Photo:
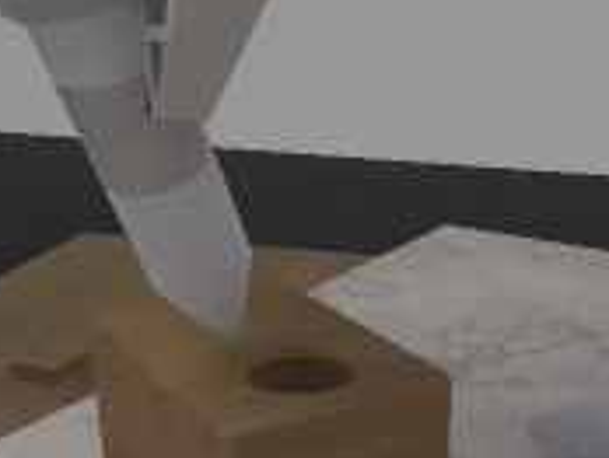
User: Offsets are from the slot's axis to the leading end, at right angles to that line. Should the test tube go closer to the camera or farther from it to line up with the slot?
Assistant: Closer

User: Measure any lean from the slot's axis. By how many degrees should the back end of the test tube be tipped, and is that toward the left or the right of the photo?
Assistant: 14°, toward the right.

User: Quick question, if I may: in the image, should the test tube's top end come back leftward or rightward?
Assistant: It should come back 14° rightward.

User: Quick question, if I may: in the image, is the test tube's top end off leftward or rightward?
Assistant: It is off 14° leftward.

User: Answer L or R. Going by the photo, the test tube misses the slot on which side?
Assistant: L

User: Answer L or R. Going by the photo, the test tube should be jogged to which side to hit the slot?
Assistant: R

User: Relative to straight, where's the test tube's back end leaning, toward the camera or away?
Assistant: It's leaning toward the camera.
